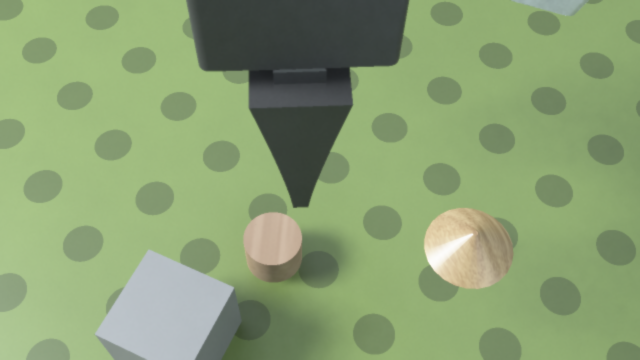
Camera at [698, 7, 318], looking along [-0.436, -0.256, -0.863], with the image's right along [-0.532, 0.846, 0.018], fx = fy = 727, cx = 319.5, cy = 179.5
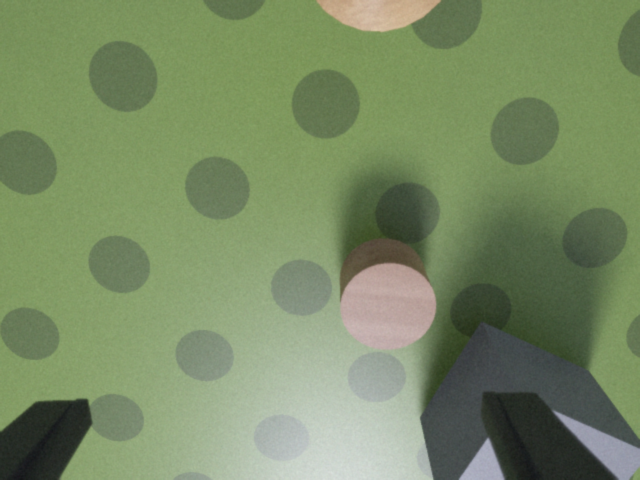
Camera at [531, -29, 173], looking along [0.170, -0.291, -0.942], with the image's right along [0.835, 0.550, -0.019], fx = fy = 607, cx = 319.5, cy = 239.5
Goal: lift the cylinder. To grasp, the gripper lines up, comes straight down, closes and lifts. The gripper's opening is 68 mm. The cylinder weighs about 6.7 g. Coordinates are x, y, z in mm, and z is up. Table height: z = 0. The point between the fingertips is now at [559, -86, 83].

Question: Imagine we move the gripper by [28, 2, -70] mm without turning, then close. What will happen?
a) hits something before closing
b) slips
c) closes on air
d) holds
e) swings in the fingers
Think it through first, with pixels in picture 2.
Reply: Open fingertips: [271, 307] and [506, 302]
Their height above the table: 13 mm
Way in: clear.
The fingers overlap it by 7 mm from their tips.
Width at the pads: 25 mm
Once gripped, the pads press on it head-on.
Weight: about 6.7 g
Center of mass: [385, 292], 3 mm horizontally from the middle of where it's gripped
The pads can hold that.
Answer: d

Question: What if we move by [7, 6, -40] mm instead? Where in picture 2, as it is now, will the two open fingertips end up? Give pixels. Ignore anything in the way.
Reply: [192, 303] and [480, 297]

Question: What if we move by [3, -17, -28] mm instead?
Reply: [116, 396] and [414, 391]

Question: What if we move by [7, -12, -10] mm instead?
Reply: [117, 438] and [460, 433]

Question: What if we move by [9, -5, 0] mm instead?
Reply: [123, 453] and [502, 448]
